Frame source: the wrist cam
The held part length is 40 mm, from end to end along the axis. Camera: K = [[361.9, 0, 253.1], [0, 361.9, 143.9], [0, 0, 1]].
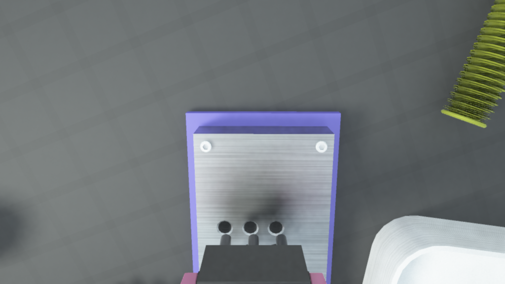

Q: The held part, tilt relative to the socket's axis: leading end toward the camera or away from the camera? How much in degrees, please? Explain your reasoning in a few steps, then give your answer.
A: Leading end at (253, 251)
20 mm back along its center line: (253, 278)
If it were straight, that would be at (253, 278)
The difference has a component of 0.0 px toward the camera
At about 2.26 px/mm, that's 0.0 / 2.26 = 0.0 mm
Its back end leans asin(0.0 / 20) = 0° that way
Final answer: 0°
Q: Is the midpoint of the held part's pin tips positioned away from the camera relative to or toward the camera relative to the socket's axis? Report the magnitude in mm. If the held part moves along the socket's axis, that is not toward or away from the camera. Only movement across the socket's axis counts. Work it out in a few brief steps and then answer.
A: Leading end at (253, 251), socket at (250, 239)
Gap along the axis ≈ 11.7 mm
Pushed straight in, it lands at (253, 237)
Its miss has a component of 1.9 px toward the camera
Scale that way ≈ 1.91 px/mm
Offset = 1.9 / 1.91 = 1.0 mm
Final answer: Toward, 1.0 mm
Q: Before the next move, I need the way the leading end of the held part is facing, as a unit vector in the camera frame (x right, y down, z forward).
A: [0.00, -0.25, 0.97]
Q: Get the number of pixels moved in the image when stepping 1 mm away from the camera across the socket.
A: 1.9
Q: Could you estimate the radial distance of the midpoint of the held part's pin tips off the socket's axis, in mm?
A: 1.9 mm
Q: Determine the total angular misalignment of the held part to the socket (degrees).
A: 0°
